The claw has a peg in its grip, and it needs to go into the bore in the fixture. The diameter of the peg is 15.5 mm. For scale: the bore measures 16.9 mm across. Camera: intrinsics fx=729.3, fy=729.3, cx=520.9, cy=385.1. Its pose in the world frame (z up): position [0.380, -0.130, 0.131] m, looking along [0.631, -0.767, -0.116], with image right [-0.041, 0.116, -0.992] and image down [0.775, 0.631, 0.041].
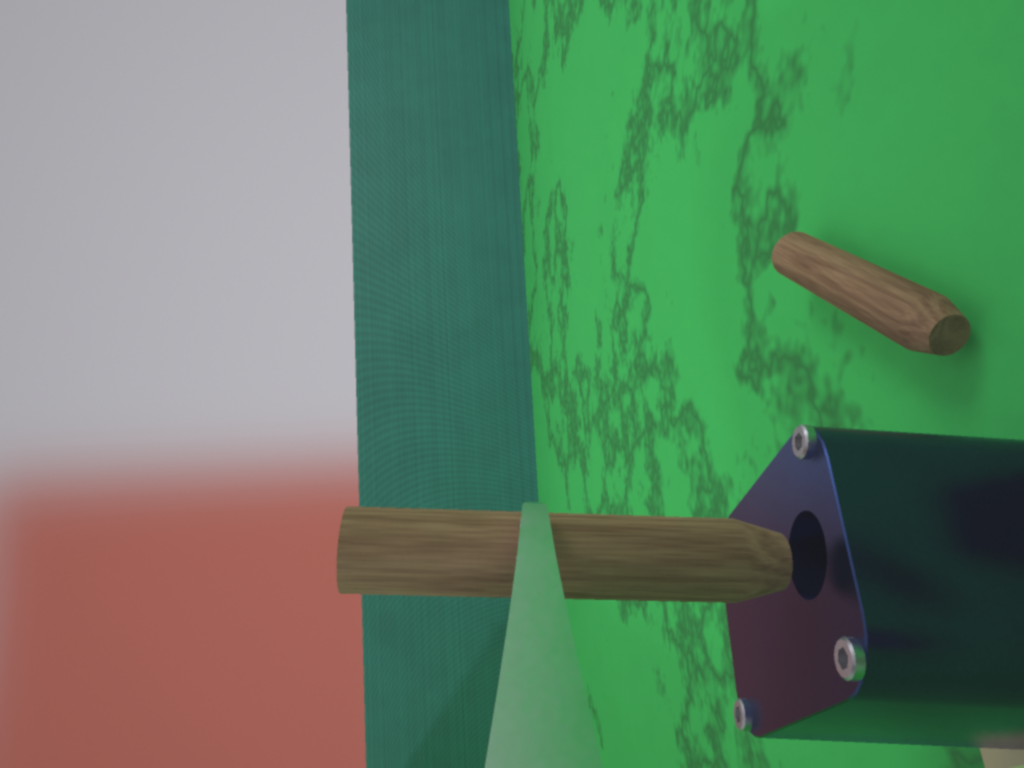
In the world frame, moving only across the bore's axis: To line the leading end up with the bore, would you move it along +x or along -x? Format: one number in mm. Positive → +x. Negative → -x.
0.3
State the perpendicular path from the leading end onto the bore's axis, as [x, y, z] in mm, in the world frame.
[0.3, -2.2, -0.3]
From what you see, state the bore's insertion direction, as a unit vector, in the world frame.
[0.04, 0.12, -0.99]
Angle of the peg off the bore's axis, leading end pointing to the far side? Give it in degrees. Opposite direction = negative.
1
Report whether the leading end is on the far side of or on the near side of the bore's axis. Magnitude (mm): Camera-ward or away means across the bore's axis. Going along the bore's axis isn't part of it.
Near side, 1.6 mm
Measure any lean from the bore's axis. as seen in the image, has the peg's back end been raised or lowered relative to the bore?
it's been lowered.
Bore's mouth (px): [806, 554]
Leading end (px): [780, 561]
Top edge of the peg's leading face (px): [778, 533]
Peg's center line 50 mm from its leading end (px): [517, 554]
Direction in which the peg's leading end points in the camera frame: [1.00, 0.04, 0.07]
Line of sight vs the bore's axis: 66°
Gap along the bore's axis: 5.9 mm
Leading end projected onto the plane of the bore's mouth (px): [810, 563]
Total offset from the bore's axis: 2.2 mm
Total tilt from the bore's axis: 2°
